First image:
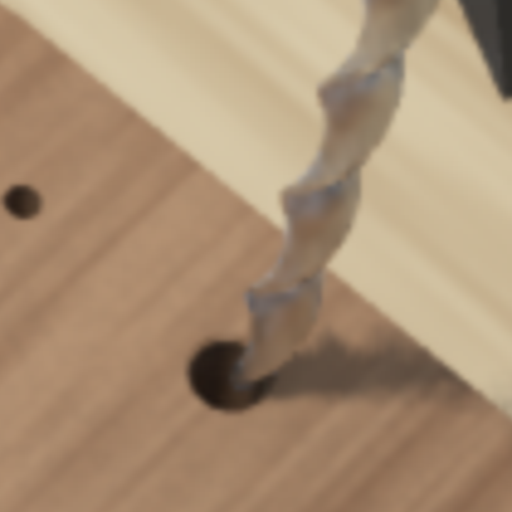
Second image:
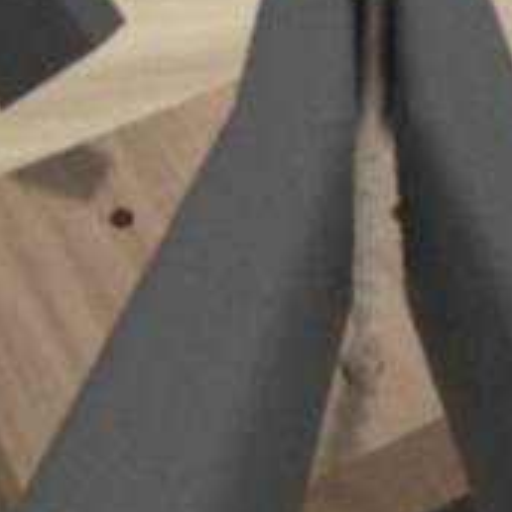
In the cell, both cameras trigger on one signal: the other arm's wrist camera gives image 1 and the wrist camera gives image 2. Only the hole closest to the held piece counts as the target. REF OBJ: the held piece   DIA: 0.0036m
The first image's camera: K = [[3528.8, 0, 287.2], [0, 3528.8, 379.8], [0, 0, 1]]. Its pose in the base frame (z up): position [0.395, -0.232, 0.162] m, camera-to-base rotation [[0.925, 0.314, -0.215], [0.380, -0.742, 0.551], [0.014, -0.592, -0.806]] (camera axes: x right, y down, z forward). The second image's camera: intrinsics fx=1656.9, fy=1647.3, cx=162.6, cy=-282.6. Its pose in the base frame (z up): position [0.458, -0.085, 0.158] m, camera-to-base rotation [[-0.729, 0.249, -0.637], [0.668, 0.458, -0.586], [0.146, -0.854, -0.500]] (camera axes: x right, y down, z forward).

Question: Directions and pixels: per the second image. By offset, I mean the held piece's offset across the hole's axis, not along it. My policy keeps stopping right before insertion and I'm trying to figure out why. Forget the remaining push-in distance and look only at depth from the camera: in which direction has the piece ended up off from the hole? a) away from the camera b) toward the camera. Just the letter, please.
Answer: b
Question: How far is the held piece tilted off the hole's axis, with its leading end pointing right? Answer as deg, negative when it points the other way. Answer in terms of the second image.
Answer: 0
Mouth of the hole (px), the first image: (229, 373)
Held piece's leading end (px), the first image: (258, 365)
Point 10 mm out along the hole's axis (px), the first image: (265, 271)
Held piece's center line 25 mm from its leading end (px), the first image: (360, 89)
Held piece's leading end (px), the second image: (360, 378)
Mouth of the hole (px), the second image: (360, 366)
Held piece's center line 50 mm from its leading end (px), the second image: (373, 20)
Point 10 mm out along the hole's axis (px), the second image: (362, 305)
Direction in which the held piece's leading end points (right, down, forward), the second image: [0.05, 0.81, 0.58]
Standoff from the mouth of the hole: 0 mm
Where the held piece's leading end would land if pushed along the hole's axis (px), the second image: (360, 379)
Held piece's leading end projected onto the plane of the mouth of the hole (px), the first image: (257, 367)
